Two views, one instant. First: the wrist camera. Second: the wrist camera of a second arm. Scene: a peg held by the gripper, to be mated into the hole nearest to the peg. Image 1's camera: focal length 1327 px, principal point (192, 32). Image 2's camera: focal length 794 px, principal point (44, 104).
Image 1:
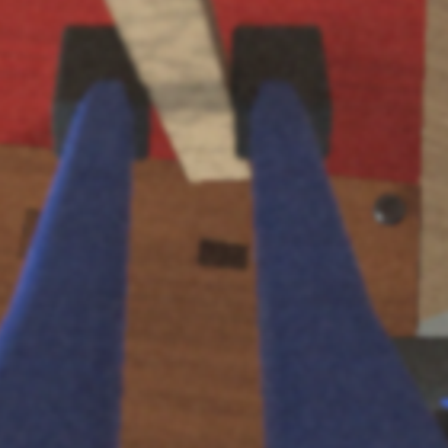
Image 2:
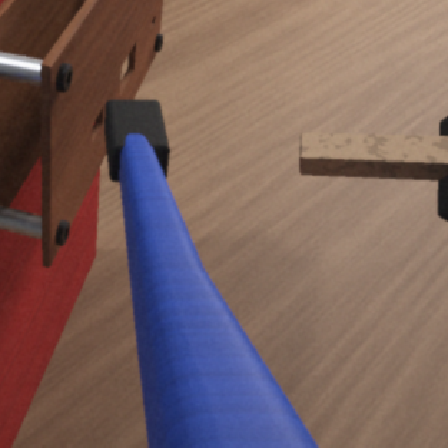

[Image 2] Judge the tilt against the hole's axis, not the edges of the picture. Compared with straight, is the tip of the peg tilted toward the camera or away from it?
The tip is tilted 2° away from the camera.

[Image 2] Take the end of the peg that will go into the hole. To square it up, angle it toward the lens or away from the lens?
Toward the lens

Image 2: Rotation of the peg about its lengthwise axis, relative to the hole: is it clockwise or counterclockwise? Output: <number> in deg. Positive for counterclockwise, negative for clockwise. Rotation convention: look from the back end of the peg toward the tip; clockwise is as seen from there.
7

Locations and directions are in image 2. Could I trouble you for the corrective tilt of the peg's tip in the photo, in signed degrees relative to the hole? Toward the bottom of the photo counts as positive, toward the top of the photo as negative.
-10°

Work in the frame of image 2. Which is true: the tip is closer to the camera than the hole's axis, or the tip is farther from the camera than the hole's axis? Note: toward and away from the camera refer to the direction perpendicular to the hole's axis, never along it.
Closer

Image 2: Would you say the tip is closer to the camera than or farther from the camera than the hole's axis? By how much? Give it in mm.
2.1 mm closer
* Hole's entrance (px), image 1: (223, 253)
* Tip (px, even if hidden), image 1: (220, 161)
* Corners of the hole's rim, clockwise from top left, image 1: (199, 235), (249, 240), (246, 271), (196, 265)
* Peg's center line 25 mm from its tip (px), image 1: (200, 106)
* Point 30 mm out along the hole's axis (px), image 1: (222, 180)
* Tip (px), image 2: (299, 153)
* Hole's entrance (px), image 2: (97, 124)
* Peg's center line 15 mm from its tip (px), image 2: (375, 156)
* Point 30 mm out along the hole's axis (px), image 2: (228, 151)
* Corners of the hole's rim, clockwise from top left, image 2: (103, 105), (102, 124), (92, 143), (92, 125)
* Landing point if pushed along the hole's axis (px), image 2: (98, 112)
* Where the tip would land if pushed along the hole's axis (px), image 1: (221, 273)

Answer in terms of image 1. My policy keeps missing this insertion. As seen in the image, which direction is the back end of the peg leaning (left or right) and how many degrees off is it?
Left, 5 degrees

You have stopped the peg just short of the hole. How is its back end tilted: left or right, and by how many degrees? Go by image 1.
Left, 5°
